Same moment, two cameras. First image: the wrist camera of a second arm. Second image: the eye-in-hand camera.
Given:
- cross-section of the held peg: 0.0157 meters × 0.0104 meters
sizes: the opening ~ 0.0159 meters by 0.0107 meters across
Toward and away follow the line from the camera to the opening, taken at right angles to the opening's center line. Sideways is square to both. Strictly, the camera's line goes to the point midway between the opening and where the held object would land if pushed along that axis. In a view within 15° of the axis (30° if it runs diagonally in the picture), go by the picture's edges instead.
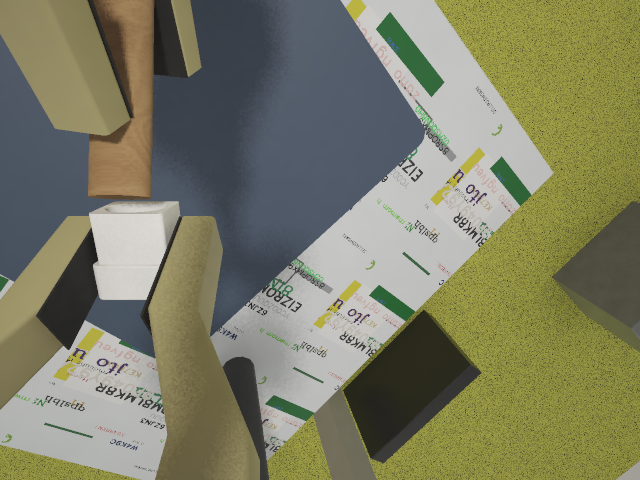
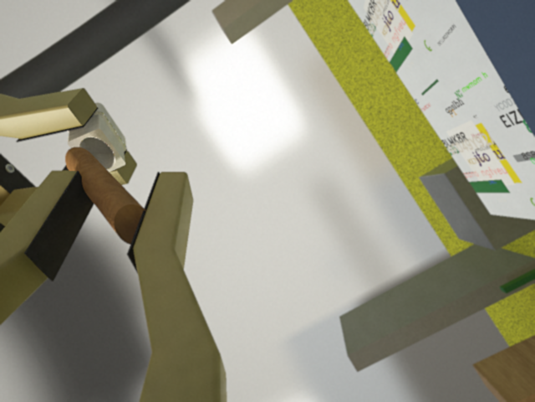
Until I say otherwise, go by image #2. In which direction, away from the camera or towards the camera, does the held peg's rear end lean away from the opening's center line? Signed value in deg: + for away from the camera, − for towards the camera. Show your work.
Tip at x=82, y=164
50 mm back along its center line: x=132, y=223
If it were straight, that would be at x=78, y=254
The difference has a component of 22.5 px towards the camera
At about 2.56 px/mm, that's 22.5 / 2.56 = 8.8 mm
Its rear end leans asin(8.8 / 50) = 10° that way, so its tip points away from the camera
Final answer: -10
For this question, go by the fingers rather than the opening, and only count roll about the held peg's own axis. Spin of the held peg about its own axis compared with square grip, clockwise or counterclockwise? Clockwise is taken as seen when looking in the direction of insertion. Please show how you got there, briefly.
Across its tip, its midline runs from x=69, y=171 to x=94, y=158
Square in the fingers, that would run from x=68, y=168 to x=96, y=160
So it's rolled about 13° counterclockwise
Final answer: Counterclockwise
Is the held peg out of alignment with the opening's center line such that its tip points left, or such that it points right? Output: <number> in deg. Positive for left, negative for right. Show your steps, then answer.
Tip at x=82, y=164
50 mm back along its center line: x=132, y=223
If it were straight, that would be at x=78, y=254
The difference has a component of 53.7 px right
At about 3.85 px/mm, that's 53.7 / 3.85 = 13.9 mm
Its rear end leans asin(13.9 / 50) = 16° that way, so its tip points left
Final answer: 16
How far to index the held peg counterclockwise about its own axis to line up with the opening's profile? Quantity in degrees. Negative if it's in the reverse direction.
6
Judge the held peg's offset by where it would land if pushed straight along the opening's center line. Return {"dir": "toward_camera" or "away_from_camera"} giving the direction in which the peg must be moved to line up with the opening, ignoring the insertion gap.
{"dir": "toward_camera"}
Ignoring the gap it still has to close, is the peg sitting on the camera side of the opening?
No
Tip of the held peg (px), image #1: x=120, y=197
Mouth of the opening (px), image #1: x=136, y=207
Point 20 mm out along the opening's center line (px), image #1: x=124, y=131
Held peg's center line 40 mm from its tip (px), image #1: x=122, y=40
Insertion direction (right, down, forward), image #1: [0.00, 0.95, 0.32]
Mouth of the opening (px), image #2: x=98, y=154
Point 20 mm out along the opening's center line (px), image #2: x=98, y=180
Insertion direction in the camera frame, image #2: [-0.39, -0.59, 0.71]
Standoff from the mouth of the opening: 4.1 mm
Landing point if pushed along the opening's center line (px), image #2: x=82, y=159
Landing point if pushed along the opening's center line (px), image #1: x=122, y=213
